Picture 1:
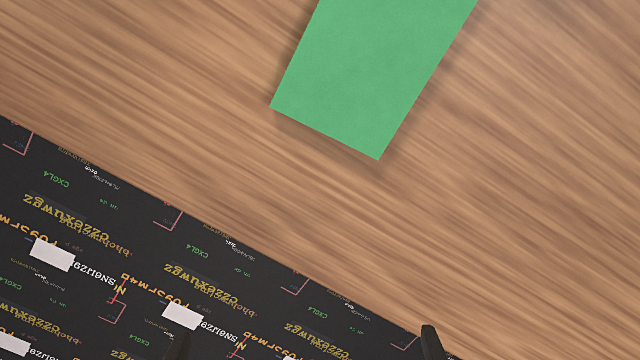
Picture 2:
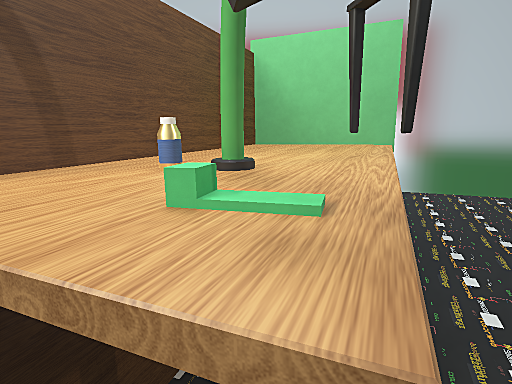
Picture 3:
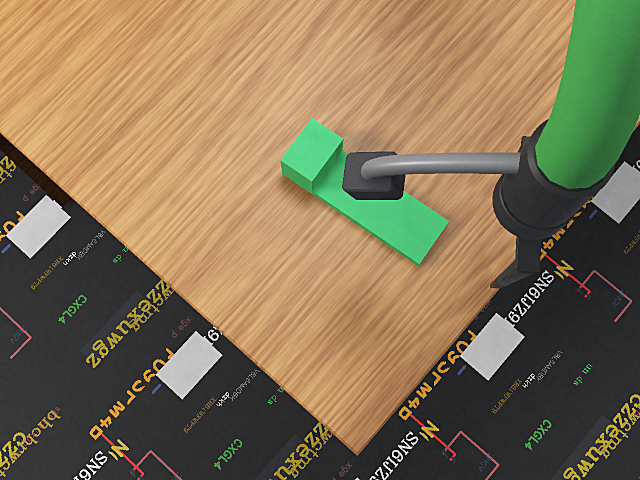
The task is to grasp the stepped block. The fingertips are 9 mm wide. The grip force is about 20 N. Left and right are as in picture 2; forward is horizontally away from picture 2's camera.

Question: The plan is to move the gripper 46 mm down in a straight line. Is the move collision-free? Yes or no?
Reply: Yes
